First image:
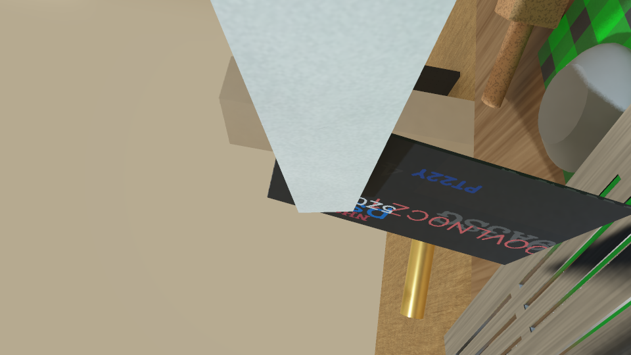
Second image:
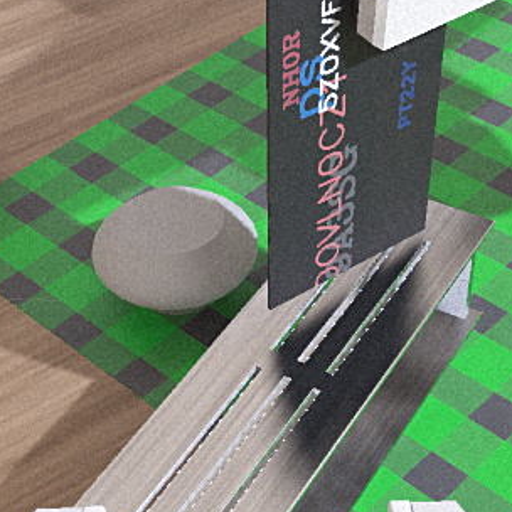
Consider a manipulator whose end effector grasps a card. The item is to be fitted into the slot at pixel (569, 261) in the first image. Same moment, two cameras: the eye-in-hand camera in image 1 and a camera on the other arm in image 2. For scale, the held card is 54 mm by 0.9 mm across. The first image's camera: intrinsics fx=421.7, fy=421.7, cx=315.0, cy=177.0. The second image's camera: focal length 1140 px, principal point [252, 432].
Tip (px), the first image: [559, 242]
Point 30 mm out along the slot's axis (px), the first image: [469, 243]
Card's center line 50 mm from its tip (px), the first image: [398, 195]
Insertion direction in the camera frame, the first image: [0.98, 0.18, 0.01]
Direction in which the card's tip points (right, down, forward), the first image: [0.96, 0.28, 0.07]
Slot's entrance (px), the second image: [353, 293]
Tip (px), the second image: [349, 267]
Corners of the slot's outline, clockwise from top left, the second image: [398, 232], [403, 234], [305, 360], [299, 358]
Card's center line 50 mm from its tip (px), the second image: [359, 85]
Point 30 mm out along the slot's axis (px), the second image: [356, 199]
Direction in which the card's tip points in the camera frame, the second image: [0.02, 0.72, 0.69]
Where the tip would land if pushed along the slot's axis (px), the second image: [349, 280]
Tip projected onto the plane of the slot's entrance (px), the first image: [573, 244]
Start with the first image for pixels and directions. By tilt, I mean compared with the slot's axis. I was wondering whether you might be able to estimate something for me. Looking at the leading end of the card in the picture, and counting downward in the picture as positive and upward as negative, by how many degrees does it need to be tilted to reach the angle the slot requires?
-6°
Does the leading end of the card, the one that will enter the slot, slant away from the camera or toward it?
away
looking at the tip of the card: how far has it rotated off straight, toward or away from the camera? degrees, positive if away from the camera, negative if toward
+4°
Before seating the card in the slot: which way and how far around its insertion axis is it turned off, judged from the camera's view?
clockwise 19°
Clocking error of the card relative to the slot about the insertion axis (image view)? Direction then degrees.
CW 19 deg
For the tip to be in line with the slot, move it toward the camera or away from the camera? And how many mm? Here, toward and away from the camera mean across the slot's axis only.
Away, 0.6 mm
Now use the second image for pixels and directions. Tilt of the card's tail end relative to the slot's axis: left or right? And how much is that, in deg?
Right, 1 deg
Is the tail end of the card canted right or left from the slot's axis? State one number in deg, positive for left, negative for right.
-1
